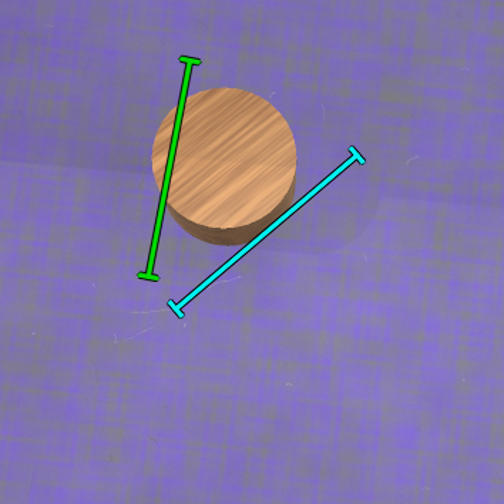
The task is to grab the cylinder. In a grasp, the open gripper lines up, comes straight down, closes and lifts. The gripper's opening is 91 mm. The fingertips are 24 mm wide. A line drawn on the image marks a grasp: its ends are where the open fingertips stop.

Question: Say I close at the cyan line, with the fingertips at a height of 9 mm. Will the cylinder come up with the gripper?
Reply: No.
